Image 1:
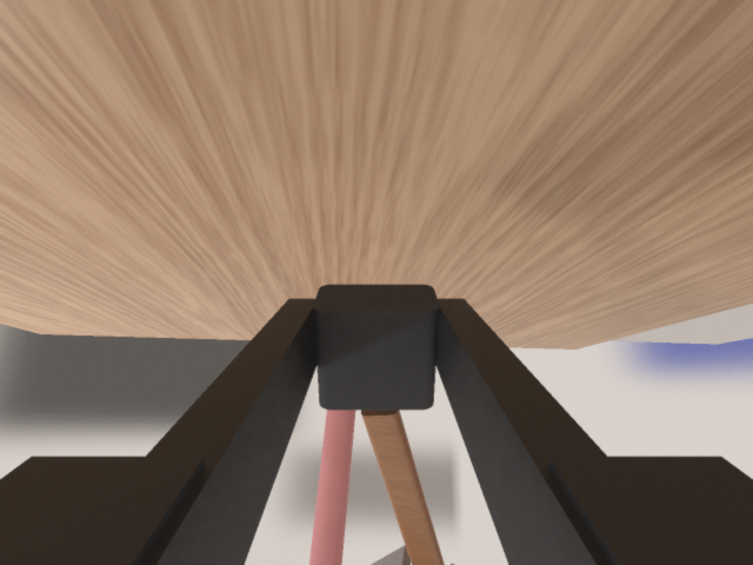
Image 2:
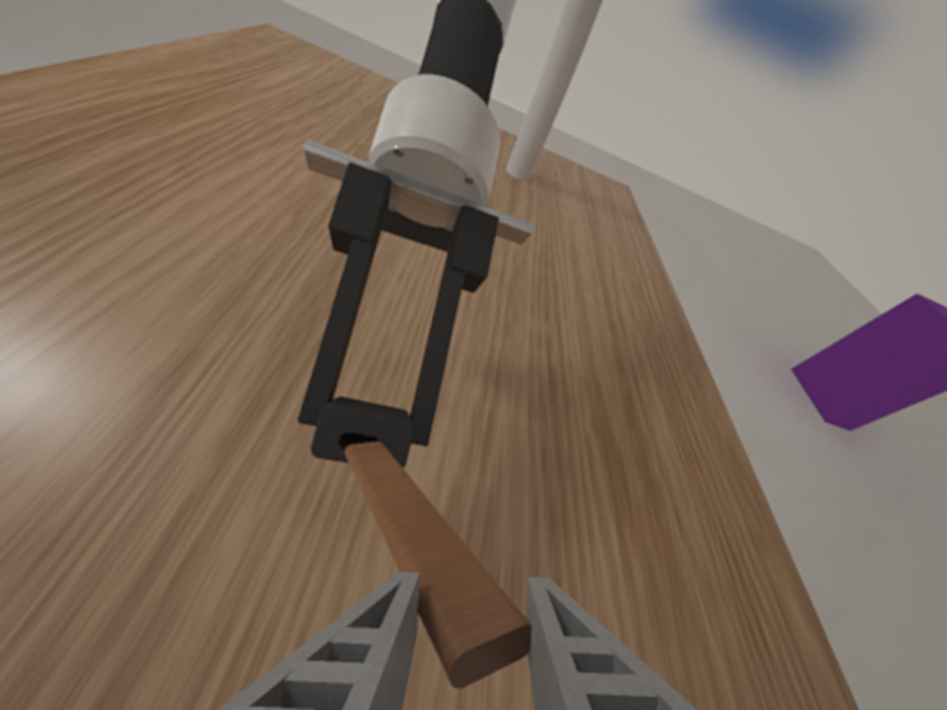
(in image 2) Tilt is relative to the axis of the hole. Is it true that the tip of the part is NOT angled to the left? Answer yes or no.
no

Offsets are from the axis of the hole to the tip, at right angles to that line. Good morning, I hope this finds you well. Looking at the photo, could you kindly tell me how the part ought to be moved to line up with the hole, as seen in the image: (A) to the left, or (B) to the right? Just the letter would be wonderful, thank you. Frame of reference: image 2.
A

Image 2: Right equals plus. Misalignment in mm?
2.3 mm

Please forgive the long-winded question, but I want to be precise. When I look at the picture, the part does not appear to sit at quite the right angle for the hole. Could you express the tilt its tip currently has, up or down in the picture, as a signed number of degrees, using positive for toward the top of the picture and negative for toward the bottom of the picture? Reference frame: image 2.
+4°

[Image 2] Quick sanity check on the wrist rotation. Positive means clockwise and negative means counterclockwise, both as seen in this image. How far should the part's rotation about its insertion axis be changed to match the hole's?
14°

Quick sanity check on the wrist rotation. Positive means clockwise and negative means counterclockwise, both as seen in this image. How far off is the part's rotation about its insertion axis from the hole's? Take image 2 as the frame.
-14°
